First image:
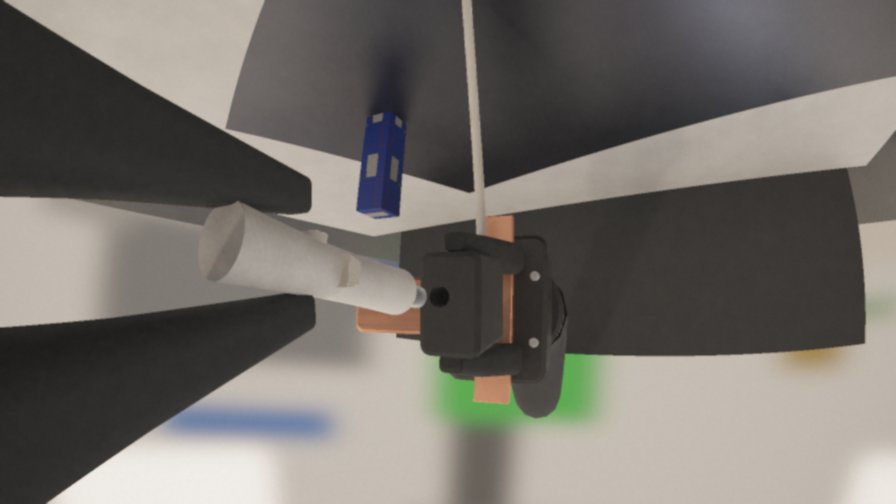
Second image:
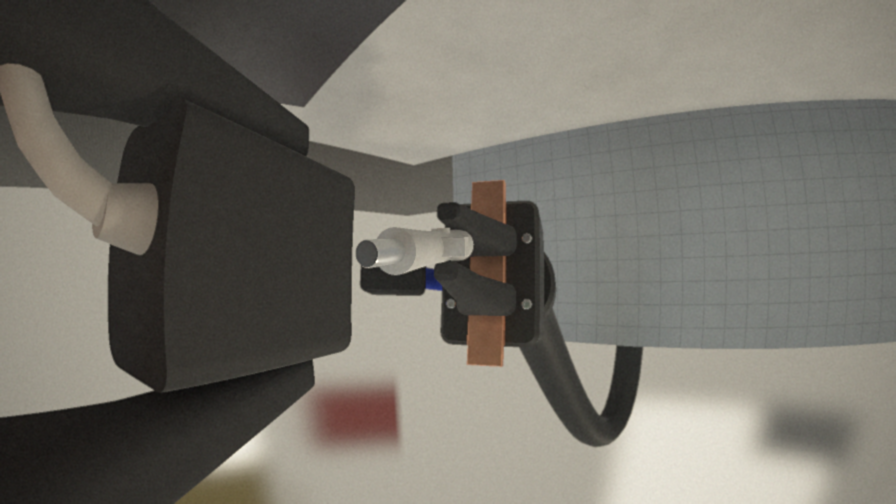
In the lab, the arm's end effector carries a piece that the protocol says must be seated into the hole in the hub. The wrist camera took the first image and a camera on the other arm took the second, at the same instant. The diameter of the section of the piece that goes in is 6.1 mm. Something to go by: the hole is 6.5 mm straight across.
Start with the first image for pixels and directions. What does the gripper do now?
Tilt the piece's rear end 8° down in the image, pivoting on its tip. Shift the piece 2.7 mm closer to the camera. Then guide it straight in.
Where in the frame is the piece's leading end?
x=417, y=297
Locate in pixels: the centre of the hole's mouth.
x=439, y=296
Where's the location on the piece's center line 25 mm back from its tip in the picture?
x=369, y=284
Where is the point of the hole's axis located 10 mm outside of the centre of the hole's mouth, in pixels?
x=426, y=297
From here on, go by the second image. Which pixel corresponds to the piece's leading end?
x=366, y=253
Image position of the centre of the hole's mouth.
x=327, y=249
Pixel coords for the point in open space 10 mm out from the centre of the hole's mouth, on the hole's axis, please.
x=354, y=254
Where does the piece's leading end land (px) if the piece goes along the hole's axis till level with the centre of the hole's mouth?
x=338, y=249
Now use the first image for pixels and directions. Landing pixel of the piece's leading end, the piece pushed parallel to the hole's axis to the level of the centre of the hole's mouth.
x=430, y=296
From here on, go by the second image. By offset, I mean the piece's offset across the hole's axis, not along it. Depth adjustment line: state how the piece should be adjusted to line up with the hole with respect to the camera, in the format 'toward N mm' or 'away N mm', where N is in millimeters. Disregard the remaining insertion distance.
away 2.7 mm
